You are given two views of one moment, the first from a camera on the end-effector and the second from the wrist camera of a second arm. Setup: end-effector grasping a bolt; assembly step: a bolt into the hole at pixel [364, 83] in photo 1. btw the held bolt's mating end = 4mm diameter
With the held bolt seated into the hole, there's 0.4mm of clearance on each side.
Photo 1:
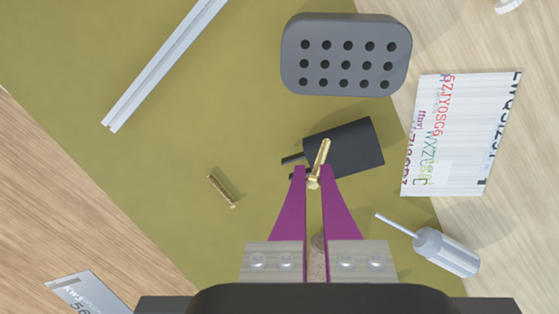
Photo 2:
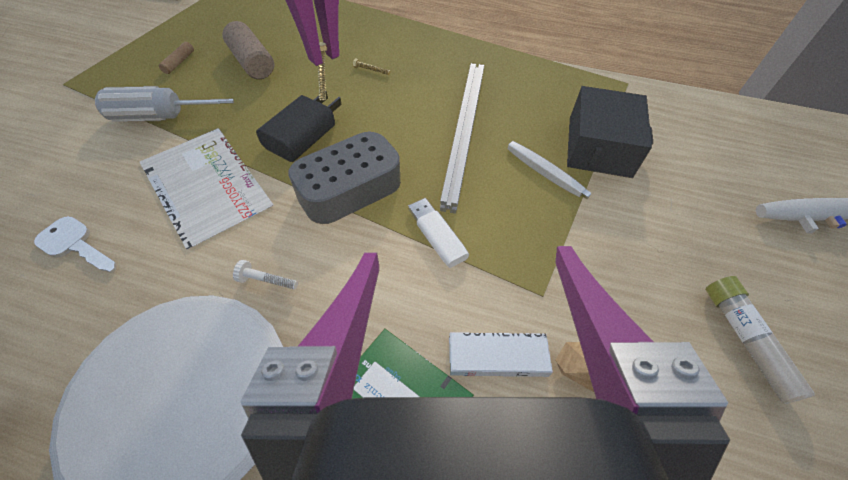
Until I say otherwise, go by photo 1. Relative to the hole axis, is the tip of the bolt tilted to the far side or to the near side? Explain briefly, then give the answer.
Tip at (326, 141)
30 mm back along its center line: (312, 182)
If it were straight, that would be at (330, 175)
The difference has a component of 5.0 px to the far side
At about 1.93 px/mm, that's 5.0 / 1.93 = 2.6 mm
Its tail end leans asin(2.6 / 30) = 5° that way, so its tip points to the near side
=> Near side
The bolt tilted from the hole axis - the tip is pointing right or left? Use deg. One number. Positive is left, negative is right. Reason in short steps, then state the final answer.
Tip at (326, 141)
30 mm back along its center line: (312, 182)
If it were straight, that would be at (330, 175)
The difference has a component of 20.2 px left
At about 2.33 px/mm, that's 20.2 / 2.33 = 8.7 mm
Its tail end leans asin(8.7 / 30) = 17° that way, so its tip points right
=> -17
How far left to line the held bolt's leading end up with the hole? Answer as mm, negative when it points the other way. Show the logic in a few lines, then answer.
Tip at (326, 141), hole at (364, 83)
Gap along the axis ≈ 20.6 mm
Pushed straight in, it lands at (324, 123)
Its miss has a component of 47.8 px left
Scale that way ≈ 1.93 px/mm
Offset = 47.8 / 1.93 = 24.8 mm
=> -24.8
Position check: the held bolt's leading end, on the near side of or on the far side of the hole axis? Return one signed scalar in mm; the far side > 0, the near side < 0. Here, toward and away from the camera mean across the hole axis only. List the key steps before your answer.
Photo 1: tip at (326, 141), hole at (364, 83)
Photo 2: tip at (322, 99), hole at (318, 159)
Let g be the gap along the axis, d the offset away from photo 1's camera, and s the offset to the right in photo 1
s ≈ -24.8 mm
In photo 1 it looks 17.8 mm out along the axis: 0.37 g + 0.91 d + 0.17 s = 17.8
In photo 2 it looks 33.6 mm out along the axis: 0.72 g + 0.57 d - 0.39 s = 33.6
Solving: g = 20.8 mm, d = 15.8 mm
=> 15.8
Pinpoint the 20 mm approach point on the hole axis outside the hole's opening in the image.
(370, 98)
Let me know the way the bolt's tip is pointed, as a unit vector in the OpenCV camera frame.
[0.31, -0.64, 0.71]
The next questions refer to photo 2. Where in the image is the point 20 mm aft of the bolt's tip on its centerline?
(321, 64)
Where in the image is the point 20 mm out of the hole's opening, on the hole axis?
(311, 133)
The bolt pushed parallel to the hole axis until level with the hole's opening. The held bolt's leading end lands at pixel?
(328, 126)
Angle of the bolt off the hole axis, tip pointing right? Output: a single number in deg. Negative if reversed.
-11
